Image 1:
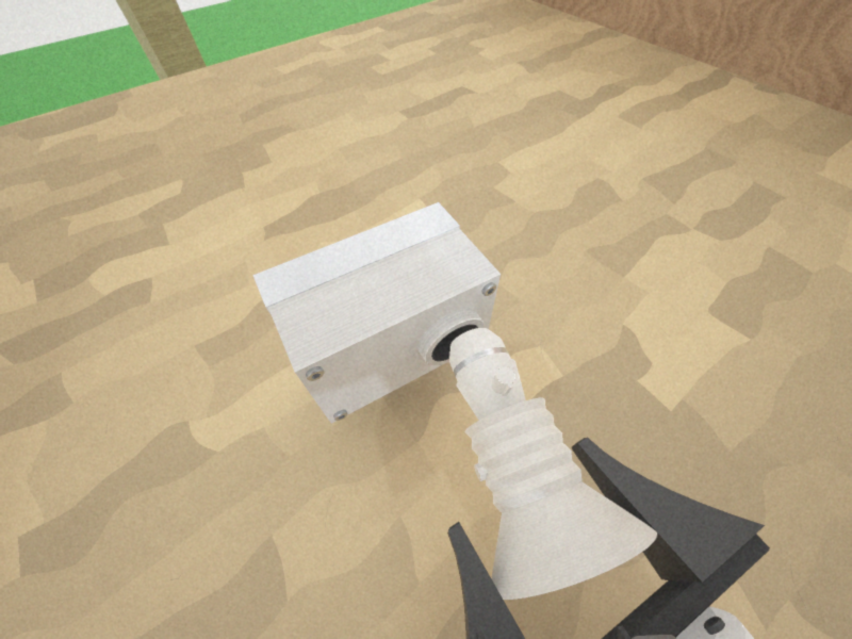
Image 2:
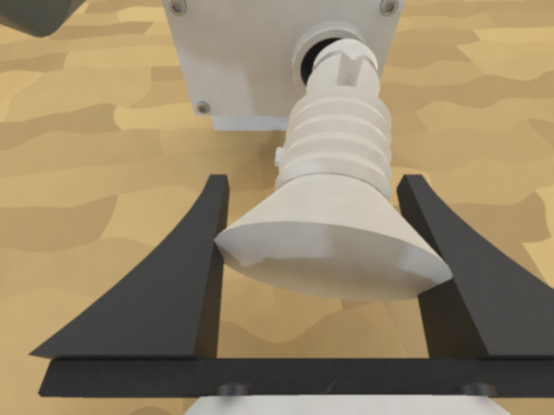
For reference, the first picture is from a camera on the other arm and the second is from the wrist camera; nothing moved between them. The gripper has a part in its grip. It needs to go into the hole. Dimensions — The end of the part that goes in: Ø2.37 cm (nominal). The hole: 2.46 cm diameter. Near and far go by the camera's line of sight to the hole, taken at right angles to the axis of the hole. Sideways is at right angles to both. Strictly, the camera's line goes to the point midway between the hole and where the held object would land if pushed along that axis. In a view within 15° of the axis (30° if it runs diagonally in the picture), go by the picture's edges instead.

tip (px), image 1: x=470, y=338
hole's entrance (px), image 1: x=455, y=343
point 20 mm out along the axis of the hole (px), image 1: x=481, y=379
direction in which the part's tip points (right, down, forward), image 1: [-0.33, -0.83, 0.45]
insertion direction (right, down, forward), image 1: [-0.50, -0.72, 0.49]
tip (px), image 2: x=345, y=61
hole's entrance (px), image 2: x=330, y=68
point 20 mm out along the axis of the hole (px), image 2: x=335, y=98
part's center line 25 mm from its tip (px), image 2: x=340, y=106
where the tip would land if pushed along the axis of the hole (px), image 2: x=344, y=56
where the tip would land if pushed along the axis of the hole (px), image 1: x=465, y=332
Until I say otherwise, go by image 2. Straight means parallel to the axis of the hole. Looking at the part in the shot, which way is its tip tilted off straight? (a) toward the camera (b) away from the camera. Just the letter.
a
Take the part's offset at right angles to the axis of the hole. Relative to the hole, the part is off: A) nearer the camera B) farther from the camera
A
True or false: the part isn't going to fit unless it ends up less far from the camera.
False
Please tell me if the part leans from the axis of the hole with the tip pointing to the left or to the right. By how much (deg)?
12 deg right
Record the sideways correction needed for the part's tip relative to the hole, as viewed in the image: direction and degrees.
Left, 12°
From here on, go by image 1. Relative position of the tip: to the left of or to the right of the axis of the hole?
right
